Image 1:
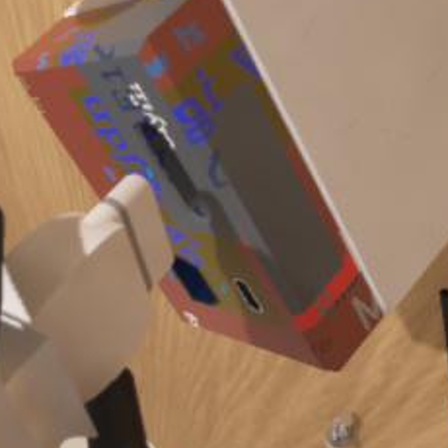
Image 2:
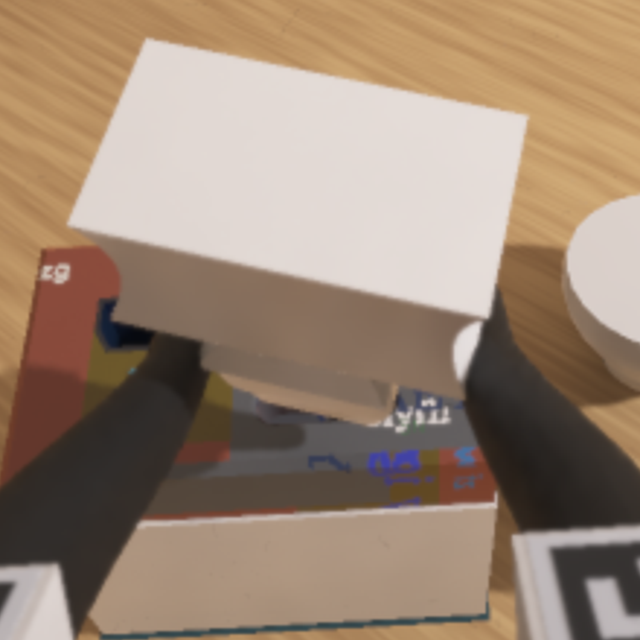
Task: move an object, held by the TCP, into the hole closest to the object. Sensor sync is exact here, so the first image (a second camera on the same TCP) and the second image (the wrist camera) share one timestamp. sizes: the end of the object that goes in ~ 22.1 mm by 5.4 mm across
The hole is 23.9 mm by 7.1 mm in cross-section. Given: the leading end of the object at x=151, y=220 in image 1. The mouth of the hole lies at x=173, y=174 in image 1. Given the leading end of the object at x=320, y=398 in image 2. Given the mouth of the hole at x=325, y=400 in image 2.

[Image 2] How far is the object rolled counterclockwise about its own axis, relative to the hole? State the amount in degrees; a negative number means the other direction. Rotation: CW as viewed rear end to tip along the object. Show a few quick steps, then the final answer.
Across its tip, its midline runs from x=256, y=383 to x=383, y=413
Matched to the hole, that would run from x=254, y=400 to x=385, y=396
So it's rolled about 15° clockwise
Answer: -15

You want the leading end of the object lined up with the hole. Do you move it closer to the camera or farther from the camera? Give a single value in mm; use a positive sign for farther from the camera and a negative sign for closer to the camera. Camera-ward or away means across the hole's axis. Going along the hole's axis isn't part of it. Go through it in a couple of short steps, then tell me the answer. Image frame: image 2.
Image 2: tip at x=320, y=398, hole at x=325, y=400
Image 1: tip at x=151, y=220, hole at x=173, y=174
Let g be the gap along the axis, d the offset away from image 2's camera, and s the offset to the right in image 2
s ≈ -0.8 mm
In image 2 it looks 0.4 mm out along the axis: 0.48 g + 0.88 d = 0.4
In image 1 it looks 8.6 mm out along the axis: 0.89 g + 0.43 d - 0.17 s = 8.6
Solving: g = 12.6 mm, d = -6.4 mm
Answer: 6.4

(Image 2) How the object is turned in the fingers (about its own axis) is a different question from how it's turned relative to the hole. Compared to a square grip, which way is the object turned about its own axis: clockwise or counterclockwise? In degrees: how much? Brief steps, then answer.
Across its tip, its midline runs from x=256, y=383 to x=383, y=413
Square in the fingers, that would run from x=254, y=401 to x=385, y=395
So it's rolled about 16° clockwise
Answer: Clockwise, 16 deg

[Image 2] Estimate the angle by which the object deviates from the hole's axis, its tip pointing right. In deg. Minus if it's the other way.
-2

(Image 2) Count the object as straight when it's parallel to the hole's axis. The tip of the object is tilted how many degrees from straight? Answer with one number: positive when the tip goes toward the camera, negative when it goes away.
-9°

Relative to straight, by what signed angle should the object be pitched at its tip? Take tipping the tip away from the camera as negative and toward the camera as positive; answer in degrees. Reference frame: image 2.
+9°

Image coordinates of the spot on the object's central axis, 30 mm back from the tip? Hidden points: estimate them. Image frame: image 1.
x=45, y=336

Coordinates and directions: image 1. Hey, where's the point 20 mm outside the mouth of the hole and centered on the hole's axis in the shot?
x=104, y=244

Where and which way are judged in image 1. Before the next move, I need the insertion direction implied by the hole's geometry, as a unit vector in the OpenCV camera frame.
[0.69, -0.67, 0.27]

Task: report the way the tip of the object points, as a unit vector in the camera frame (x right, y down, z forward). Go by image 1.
[0.64, -0.64, 0.42]

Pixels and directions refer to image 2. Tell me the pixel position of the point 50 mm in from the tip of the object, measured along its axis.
x=310, y=251

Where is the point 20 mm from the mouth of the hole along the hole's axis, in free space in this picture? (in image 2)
x=315, y=338

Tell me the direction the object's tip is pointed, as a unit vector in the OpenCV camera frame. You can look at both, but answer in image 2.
[-0.02, 0.49, 0.87]

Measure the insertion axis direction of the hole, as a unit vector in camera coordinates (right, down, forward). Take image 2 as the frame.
[0.04, 0.62, 0.79]

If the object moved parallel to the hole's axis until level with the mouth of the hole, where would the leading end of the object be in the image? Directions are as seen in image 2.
x=326, y=434

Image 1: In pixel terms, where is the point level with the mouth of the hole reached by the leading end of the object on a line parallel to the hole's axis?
x=195, y=175

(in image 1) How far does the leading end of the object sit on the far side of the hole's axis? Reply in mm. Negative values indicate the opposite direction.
-5.6

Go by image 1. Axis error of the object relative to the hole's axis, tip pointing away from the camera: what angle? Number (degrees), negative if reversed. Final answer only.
9
